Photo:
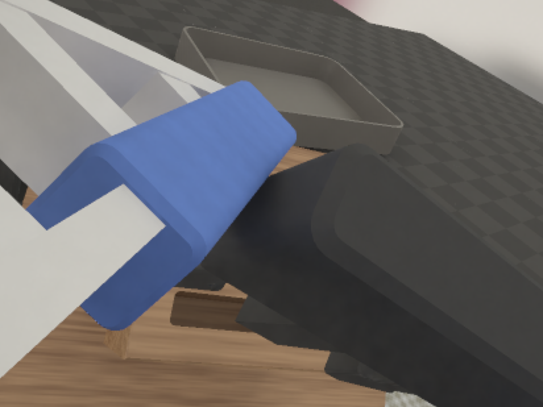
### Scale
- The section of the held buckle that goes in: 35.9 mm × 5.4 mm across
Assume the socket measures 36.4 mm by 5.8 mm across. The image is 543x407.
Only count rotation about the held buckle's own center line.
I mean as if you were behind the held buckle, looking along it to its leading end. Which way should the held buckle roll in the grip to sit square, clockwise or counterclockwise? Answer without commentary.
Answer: clockwise

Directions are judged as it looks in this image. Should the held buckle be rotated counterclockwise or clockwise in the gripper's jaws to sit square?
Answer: clockwise

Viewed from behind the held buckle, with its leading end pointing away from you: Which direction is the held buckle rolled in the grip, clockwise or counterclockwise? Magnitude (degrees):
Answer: 16° counterclockwise

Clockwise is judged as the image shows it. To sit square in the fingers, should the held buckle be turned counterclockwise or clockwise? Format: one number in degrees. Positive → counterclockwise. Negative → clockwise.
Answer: -16
